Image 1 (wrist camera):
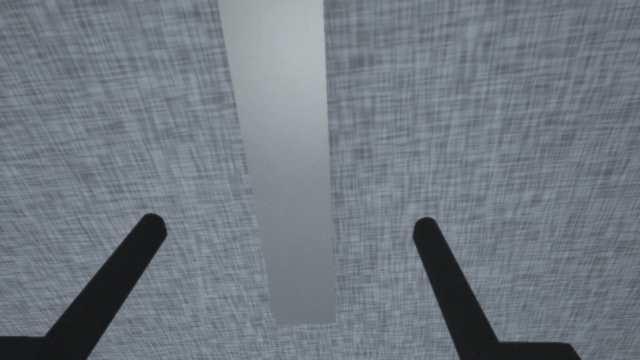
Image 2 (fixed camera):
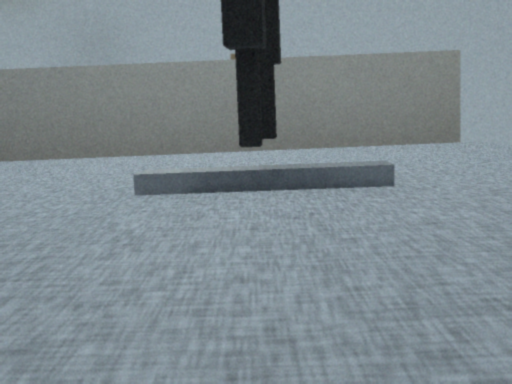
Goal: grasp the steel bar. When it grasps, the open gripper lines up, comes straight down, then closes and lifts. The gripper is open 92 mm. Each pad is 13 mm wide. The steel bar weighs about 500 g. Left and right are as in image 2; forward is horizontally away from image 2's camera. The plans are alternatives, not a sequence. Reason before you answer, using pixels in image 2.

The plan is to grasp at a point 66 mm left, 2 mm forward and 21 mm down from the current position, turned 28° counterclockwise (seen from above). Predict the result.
Open fingertips: (141, 174) and (175, 187)
Their height above the table: 7 mm
Way in: clear.
The fingers overlap it by 6 mm from their tips.
Width at the pads: 37 mm
Once gripped, the pads press on it about 15° from head-on.
Weight: about 500 g
Center of mass: (263, 177), 68 mm horizontally from the middle of where it's gripped
That's more twist than the pads can resist.
Answer: It swings in the fingers, since they grip too far from its center of mass.

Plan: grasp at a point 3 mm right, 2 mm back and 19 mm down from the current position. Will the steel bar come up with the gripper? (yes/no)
Open fingertips: (259, 181) and (273, 166)
Their height above the table: 9 mm
Way in: clear.
The fingers overlap it by 3 mm from their tips.
They meet a corner or a slope.
That's too steep for friction to hold.
Answer: no

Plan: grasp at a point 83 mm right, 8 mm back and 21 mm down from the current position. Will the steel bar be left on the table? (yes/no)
Open fingertips: (408, 179) and (390, 165)
Their height above the table: 8 mm
Way in: clear.
The fingers overlap it by 5 mm from their tips.
They only catch its edge, so the first finger pushes it aside.
Answer: yes
